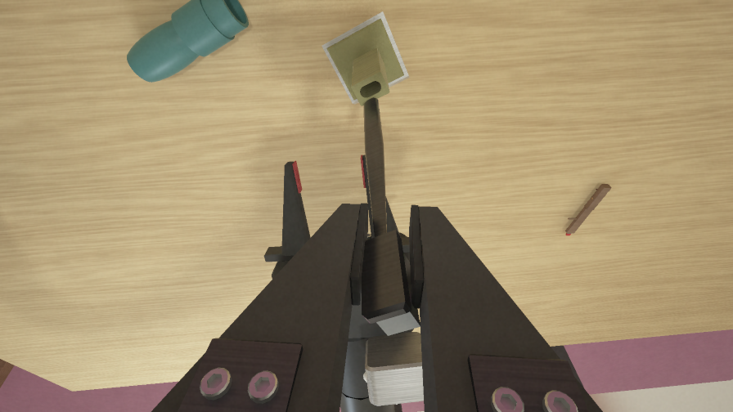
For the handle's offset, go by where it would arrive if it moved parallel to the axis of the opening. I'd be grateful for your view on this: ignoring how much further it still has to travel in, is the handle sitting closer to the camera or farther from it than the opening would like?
farther

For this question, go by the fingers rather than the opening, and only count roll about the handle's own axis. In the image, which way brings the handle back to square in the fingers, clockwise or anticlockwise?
clockwise

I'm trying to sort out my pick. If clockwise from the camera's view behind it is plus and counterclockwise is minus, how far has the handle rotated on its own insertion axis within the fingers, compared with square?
-26°

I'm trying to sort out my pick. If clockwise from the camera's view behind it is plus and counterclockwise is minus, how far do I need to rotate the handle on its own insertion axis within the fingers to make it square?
26°
